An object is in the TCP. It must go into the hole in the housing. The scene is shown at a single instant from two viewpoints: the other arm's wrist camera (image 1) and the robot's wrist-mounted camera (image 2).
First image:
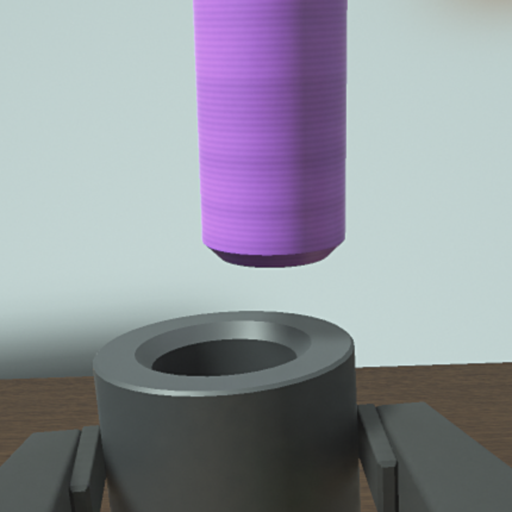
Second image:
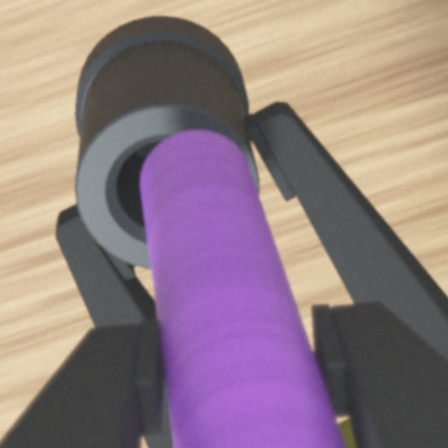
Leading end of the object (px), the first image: (273, 254)
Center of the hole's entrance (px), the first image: (223, 346)
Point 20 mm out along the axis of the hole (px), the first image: (209, 176)
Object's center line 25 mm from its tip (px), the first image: (270, 34)
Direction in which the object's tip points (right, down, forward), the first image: [0.03, 0.94, 0.33]
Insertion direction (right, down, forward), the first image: [0.07, 0.95, 0.31]
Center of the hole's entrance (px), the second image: (168, 192)
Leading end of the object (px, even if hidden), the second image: (194, 175)
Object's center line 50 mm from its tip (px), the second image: (238, 362)
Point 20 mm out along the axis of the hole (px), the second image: (172, 251)
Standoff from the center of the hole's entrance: 9.5 mm
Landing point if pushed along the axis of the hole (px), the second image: (191, 150)
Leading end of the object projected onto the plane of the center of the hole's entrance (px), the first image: (278, 330)
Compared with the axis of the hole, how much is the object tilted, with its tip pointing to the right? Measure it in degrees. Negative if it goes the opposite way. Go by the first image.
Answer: -3
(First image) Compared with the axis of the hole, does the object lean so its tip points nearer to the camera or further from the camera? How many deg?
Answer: Further, 1 deg
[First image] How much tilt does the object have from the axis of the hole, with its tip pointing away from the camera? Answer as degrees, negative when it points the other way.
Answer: 1
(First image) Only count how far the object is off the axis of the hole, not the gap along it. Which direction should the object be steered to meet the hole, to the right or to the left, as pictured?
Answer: It should be steered to the left.
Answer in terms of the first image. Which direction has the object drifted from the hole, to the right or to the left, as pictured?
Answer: It has drifted to the right.
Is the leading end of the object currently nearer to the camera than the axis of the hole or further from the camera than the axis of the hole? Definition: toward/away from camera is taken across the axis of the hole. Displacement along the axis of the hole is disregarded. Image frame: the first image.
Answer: Further
